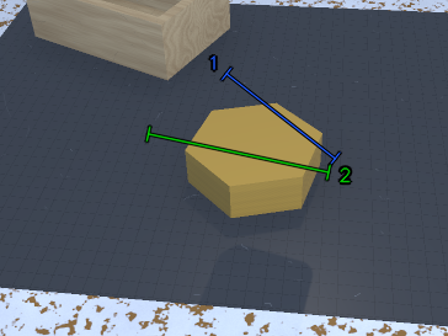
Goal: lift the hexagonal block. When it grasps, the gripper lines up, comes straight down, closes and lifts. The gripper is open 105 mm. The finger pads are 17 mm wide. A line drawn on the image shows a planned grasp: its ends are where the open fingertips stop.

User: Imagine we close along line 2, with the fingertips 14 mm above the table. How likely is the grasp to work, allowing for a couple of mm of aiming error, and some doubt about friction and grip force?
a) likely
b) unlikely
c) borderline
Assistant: a
